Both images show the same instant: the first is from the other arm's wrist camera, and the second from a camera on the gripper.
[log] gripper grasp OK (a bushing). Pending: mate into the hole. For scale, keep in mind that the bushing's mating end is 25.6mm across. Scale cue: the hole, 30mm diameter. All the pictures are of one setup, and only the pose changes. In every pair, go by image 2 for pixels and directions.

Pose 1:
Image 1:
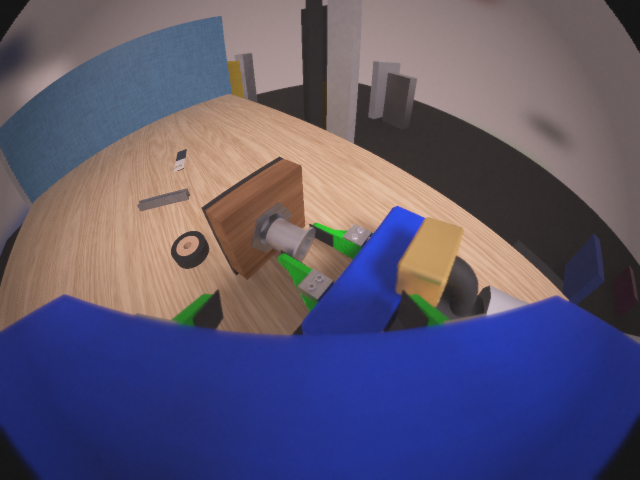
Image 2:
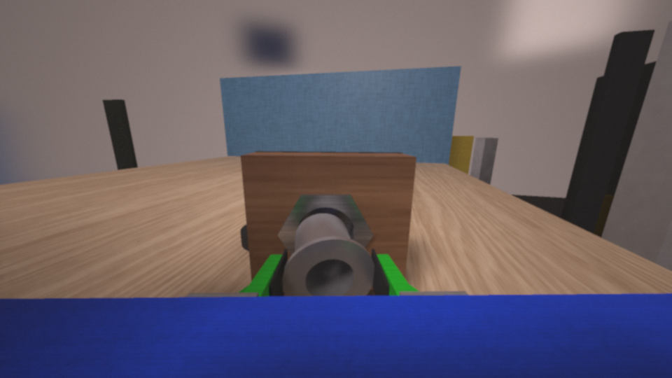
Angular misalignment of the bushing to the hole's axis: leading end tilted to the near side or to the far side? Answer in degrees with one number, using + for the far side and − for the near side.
-6

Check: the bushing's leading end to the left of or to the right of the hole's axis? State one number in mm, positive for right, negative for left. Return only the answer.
-2.1

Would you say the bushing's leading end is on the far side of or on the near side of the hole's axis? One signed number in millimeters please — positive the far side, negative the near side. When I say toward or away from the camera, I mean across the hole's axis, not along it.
-1.1
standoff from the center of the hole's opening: 4.4 mm

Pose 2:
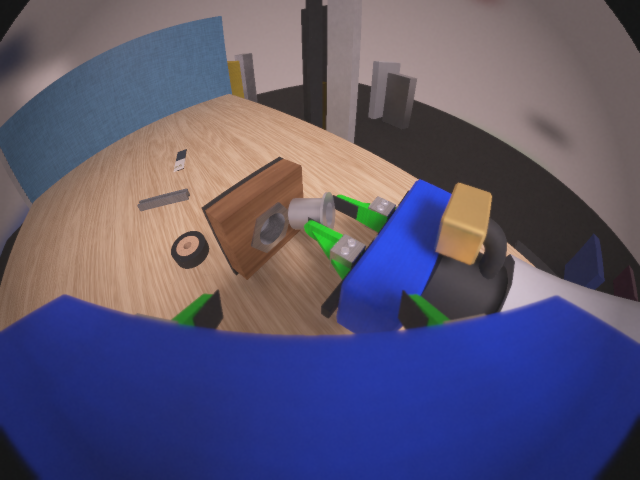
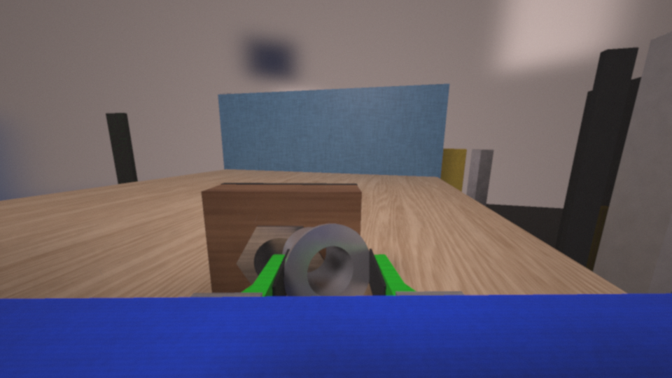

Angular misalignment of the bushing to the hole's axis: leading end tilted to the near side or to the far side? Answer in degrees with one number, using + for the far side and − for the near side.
+20

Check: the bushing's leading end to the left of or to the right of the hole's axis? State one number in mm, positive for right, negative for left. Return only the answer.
+12.0

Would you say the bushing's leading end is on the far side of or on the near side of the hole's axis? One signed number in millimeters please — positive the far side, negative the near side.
-16.7
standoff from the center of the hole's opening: 12.3 mm

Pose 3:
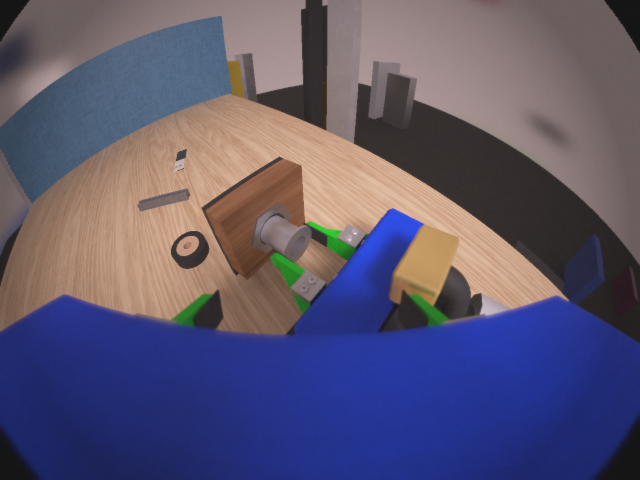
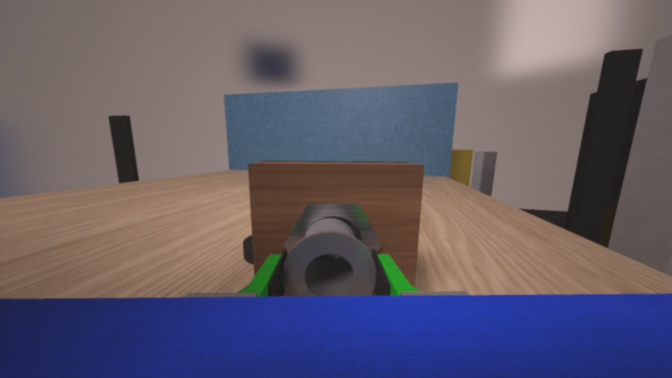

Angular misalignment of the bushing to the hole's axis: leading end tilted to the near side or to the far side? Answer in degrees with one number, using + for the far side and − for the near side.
-1

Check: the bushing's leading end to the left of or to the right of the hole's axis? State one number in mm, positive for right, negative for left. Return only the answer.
-1.6

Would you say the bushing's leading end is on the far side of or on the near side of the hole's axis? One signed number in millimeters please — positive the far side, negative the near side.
-1.5
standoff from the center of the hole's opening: 0.4 mm

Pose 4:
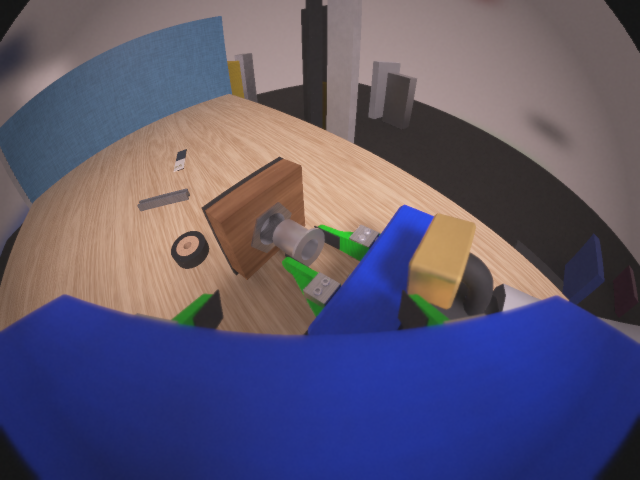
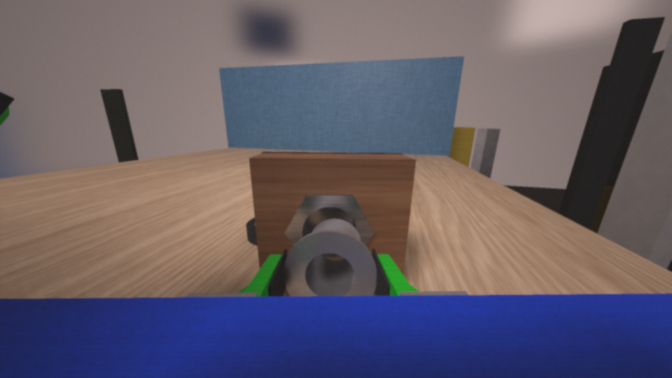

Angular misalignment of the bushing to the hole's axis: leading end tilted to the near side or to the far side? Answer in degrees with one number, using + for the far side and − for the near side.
+6

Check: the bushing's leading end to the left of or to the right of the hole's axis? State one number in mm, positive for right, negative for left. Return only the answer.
+2.7

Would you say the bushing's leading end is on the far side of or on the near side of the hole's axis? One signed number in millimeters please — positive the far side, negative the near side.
+0.2
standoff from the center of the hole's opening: 11.3 mm

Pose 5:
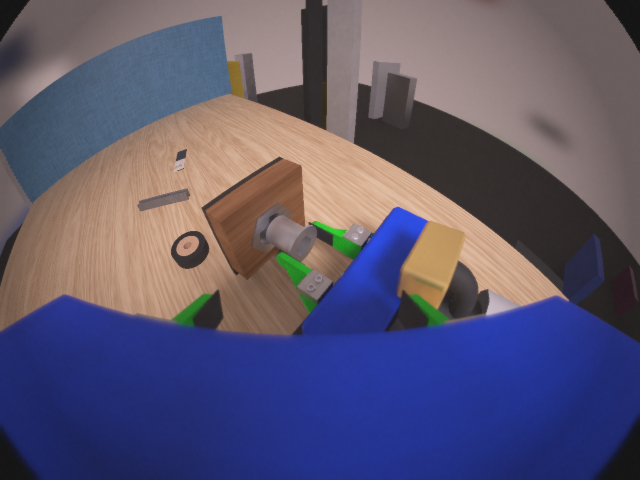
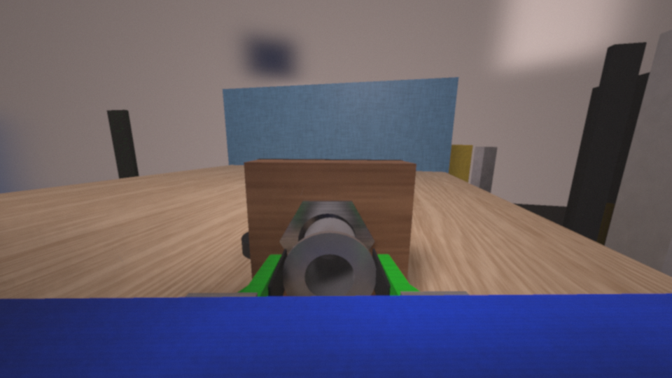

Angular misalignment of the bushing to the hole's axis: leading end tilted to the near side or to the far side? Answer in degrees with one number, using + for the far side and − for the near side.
0

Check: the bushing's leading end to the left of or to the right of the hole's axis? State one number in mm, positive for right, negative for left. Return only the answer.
+1.2

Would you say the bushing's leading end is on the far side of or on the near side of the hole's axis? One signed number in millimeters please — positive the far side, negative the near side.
-1.3
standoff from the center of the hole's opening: 3.8 mm
